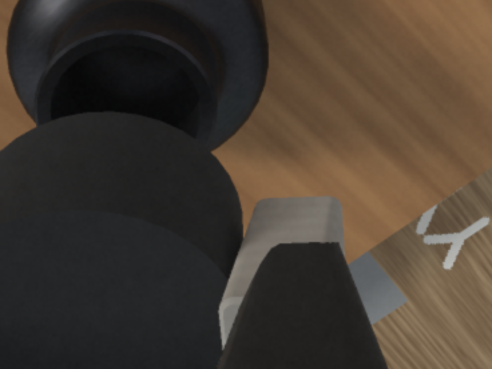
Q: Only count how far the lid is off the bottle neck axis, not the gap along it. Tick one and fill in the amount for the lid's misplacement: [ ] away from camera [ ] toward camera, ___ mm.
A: Away from camera, 5.4 mm
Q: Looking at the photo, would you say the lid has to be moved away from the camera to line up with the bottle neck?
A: No
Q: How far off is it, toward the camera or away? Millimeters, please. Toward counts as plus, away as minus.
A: -5.4 mm
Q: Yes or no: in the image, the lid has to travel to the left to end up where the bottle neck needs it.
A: Yes
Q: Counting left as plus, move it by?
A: 1.6 mm
